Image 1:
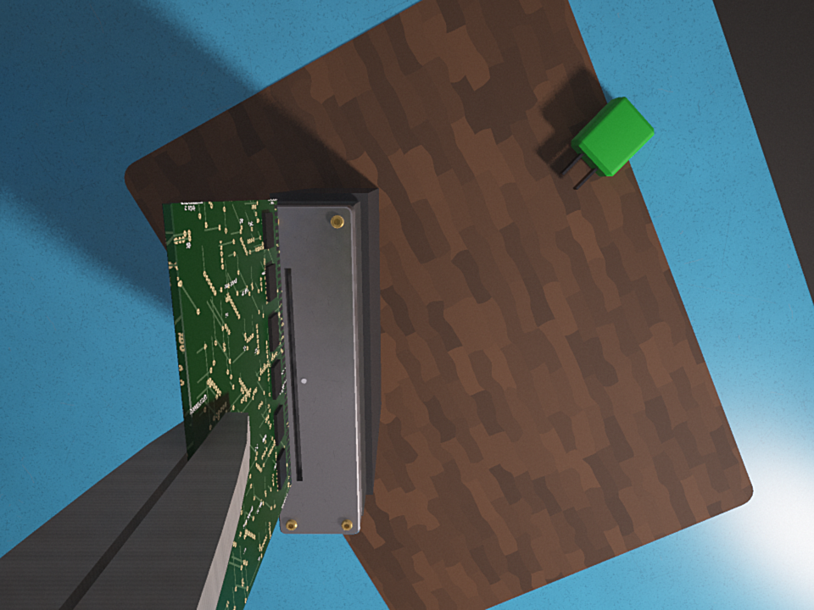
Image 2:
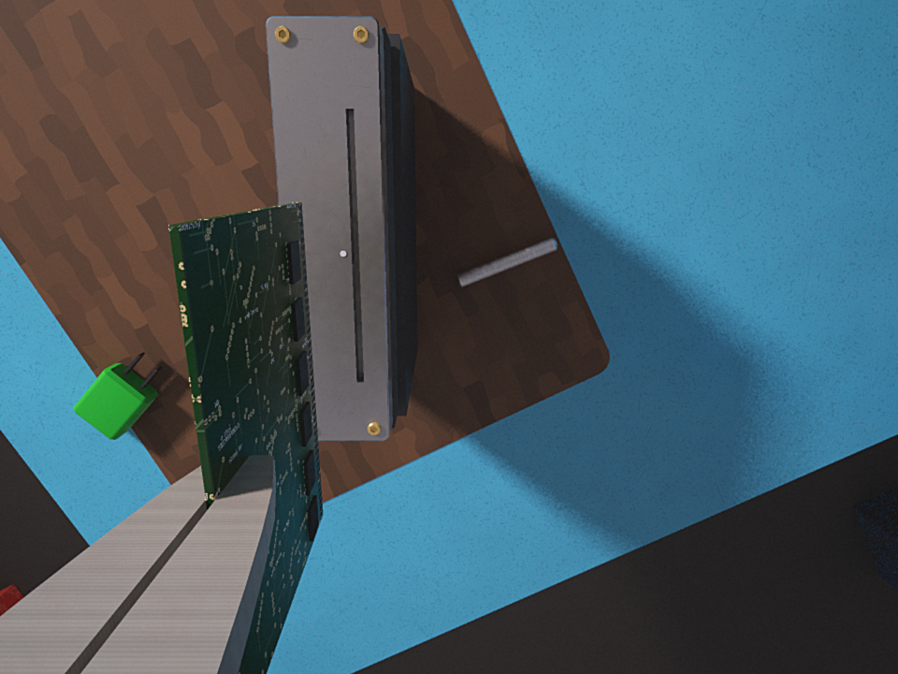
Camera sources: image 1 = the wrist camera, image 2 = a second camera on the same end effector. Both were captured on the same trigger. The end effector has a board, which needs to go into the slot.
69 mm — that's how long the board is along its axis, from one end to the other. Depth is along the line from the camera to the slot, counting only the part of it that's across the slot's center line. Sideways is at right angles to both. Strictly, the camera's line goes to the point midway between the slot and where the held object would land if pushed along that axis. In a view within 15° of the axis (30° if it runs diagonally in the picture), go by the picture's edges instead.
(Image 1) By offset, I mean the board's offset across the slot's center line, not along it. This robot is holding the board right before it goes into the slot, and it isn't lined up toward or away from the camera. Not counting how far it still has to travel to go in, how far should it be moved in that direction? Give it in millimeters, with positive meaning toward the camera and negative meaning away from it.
-27.6 mm

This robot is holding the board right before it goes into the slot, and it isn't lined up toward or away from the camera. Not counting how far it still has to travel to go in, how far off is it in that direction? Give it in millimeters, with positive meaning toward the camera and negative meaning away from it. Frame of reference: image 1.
+27.6 mm

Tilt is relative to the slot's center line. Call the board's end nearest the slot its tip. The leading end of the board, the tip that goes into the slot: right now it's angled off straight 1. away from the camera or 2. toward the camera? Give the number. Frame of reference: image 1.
1

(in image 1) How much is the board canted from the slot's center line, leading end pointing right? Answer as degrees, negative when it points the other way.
1

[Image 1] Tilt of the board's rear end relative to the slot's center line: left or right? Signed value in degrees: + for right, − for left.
-1

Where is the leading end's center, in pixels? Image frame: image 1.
(282, 350)

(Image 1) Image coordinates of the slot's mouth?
(293, 380)

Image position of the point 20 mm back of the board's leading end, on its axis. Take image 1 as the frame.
(265, 372)

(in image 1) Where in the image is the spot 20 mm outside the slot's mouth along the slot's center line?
(282, 401)

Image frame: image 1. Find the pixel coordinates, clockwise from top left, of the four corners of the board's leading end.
(272, 207), (277, 207), (291, 477), (286, 477)

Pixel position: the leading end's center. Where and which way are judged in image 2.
(310, 371)

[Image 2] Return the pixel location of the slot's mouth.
(355, 253)

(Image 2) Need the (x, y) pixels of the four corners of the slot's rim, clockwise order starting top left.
(345, 112), (354, 112), (363, 378), (356, 378)

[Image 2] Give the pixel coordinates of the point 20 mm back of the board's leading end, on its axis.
(292, 398)

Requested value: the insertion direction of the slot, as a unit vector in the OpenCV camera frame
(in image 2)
[0.00, -0.25, 0.97]

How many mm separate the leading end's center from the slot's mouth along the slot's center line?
43.4 mm

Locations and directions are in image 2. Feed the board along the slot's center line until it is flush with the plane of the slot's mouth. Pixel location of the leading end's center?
(339, 333)

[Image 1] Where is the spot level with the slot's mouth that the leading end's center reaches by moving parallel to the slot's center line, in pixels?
(307, 313)
